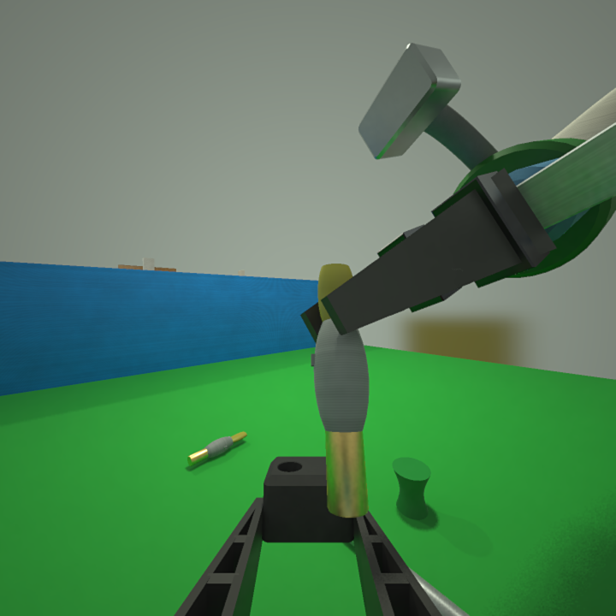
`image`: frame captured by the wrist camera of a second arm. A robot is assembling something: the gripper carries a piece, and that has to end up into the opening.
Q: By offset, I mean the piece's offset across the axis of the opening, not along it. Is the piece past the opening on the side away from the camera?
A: No
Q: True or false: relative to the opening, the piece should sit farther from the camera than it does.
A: True
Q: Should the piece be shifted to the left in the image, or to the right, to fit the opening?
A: It should be shifted to the left.
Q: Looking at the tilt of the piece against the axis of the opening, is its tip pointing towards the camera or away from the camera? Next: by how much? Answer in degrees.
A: Towards, 10°
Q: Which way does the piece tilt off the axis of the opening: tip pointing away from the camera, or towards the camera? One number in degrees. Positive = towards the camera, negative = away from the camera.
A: 10
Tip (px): (347, 509)
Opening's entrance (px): (289, 466)
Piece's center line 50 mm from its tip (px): (336, 293)
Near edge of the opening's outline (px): (288, 471)
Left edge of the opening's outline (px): (277, 466)
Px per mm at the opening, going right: 2.7
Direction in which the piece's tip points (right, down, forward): [0.01, 0.93, -0.36]
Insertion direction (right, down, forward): [0.00, 0.98, -0.20]
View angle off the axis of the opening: 69°
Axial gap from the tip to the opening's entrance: 7.9 mm
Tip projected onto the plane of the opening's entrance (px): (349, 553)
